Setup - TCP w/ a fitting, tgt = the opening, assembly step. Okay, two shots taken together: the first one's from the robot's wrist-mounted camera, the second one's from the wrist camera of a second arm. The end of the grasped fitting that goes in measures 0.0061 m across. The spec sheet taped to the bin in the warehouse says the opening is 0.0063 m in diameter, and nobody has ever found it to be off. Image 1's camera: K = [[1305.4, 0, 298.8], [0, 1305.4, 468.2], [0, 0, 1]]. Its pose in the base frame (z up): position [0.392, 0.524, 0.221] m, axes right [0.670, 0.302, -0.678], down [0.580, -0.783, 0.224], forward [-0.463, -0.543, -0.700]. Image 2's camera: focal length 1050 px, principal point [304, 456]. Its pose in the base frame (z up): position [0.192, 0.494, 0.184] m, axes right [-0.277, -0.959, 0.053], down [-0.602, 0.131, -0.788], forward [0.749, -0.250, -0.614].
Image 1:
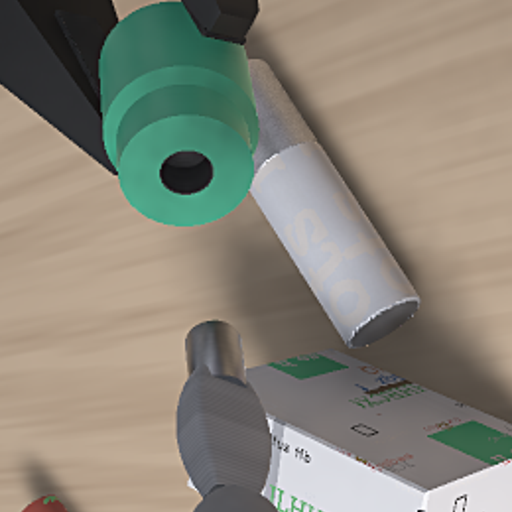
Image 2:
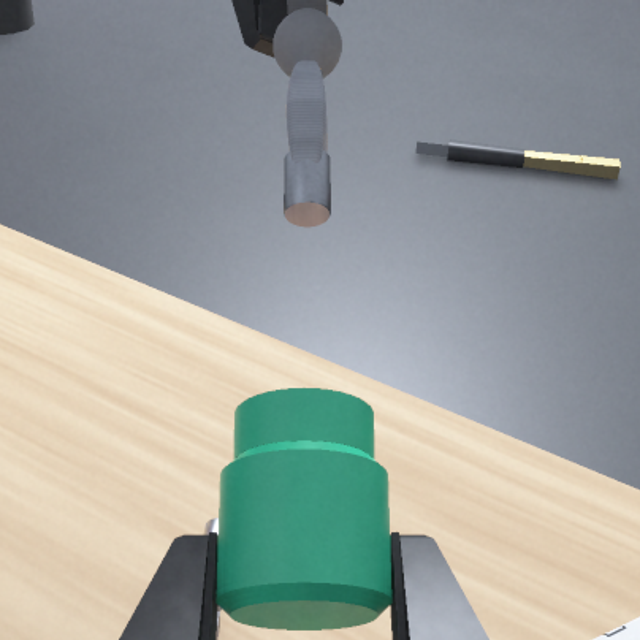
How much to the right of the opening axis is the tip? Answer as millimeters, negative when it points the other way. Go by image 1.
0.6
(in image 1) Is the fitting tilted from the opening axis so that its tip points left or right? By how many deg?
0°
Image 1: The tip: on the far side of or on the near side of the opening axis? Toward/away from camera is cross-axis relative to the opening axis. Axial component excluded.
far side
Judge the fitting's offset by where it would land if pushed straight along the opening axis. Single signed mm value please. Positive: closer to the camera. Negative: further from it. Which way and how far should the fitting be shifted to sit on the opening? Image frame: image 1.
0.9
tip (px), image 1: [212, 339]
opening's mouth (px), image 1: [186, 172]
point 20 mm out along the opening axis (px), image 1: [200, 282]
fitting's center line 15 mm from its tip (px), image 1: [224, 443]
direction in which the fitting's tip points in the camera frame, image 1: [-0.12, -0.76, 0.64]
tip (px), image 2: [307, 214]
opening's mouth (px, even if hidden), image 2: [304, 415]
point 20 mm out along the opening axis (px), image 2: [304, 268]
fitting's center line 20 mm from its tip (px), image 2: [307, 87]
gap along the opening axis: 28.4 mm
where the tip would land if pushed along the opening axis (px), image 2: [307, 419]
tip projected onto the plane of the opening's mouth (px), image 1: [192, 178]
